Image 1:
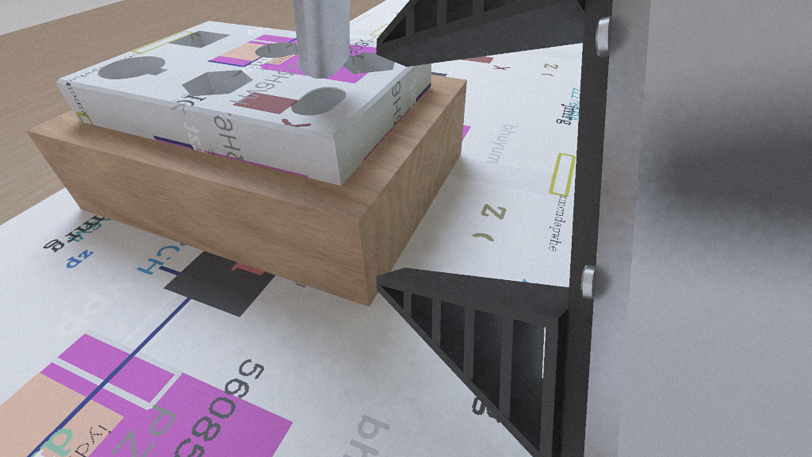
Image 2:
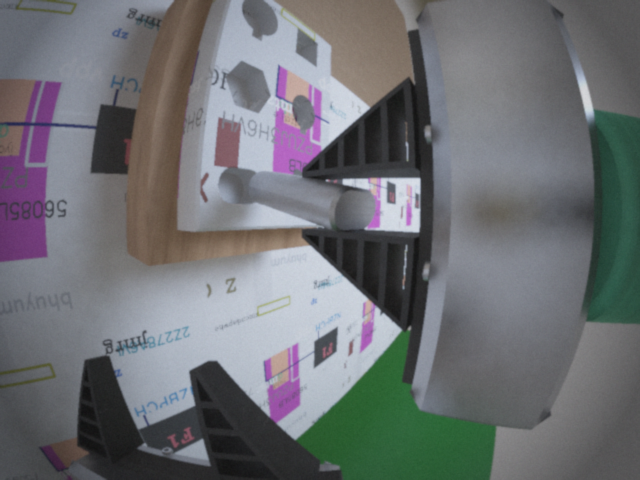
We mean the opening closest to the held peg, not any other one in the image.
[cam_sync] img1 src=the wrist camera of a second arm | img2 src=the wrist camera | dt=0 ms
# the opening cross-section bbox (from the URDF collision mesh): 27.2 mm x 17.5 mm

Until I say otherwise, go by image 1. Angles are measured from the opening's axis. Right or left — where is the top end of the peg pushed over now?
It is pushed over to the right.
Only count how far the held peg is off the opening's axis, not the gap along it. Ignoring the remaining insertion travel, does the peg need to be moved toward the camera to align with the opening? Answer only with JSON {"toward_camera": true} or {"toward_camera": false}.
{"toward_camera": true}
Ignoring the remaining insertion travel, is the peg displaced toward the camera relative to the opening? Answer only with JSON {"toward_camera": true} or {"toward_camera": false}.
{"toward_camera": false}
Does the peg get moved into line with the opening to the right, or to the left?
left
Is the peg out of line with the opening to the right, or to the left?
right
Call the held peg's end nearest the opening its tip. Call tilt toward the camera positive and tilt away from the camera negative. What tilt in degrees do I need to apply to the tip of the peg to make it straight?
+14°
